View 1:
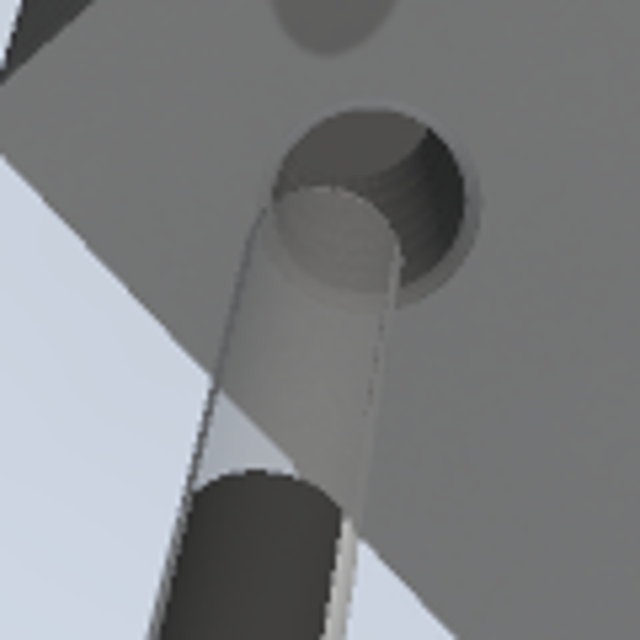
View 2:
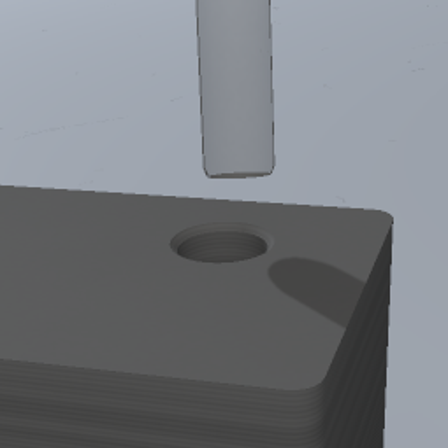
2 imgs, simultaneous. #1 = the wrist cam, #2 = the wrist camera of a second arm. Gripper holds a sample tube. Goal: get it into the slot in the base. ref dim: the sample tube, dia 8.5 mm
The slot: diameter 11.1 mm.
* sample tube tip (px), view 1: (325,249)
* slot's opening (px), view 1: (369,206)
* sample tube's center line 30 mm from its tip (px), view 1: (258,578)
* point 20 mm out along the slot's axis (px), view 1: (388,323)
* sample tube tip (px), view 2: (239,175)
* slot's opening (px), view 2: (222,241)
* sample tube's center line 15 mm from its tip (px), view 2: (234,43)
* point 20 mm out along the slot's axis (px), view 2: (215,76)
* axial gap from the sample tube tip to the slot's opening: 7.7 mm
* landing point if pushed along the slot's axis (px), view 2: (241,236)
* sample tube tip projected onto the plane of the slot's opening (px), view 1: (320,207)

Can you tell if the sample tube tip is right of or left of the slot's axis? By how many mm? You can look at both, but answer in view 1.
left, 2.8 mm

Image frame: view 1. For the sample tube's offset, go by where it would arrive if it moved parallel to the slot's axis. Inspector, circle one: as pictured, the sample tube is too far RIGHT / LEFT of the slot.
Left

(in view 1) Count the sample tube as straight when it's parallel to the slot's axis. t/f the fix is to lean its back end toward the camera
true

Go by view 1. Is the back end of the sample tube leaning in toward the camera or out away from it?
away

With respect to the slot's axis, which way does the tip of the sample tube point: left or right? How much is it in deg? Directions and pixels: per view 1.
right, 9°

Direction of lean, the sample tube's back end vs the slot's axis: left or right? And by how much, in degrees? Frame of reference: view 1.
left, 9°
